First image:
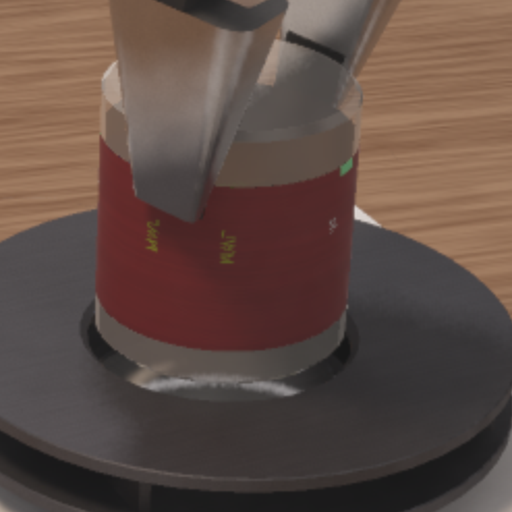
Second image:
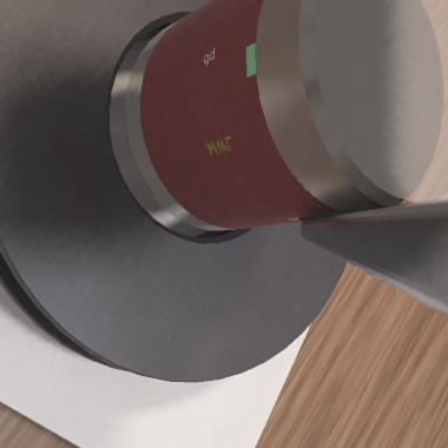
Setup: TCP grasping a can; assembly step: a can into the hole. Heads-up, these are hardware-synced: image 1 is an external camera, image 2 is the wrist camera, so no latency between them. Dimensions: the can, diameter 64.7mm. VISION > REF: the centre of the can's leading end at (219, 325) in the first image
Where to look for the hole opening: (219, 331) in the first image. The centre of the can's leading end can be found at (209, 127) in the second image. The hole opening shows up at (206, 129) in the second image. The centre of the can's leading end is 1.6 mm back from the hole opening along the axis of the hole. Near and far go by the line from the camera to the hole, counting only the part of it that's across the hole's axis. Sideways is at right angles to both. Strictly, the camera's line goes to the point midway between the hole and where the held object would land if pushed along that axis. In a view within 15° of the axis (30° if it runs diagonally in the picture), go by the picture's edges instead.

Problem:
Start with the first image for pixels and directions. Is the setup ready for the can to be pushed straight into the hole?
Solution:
Yes. It's lined up and straight, so slide it straight in.
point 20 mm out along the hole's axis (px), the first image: (223, 262)
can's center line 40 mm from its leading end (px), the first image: (227, 185)
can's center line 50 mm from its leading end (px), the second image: (342, 83)
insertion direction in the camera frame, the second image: [-0.47, -0.01, 0.88]
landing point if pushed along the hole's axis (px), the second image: (206, 128)
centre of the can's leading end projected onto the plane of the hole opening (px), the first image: (219, 331)
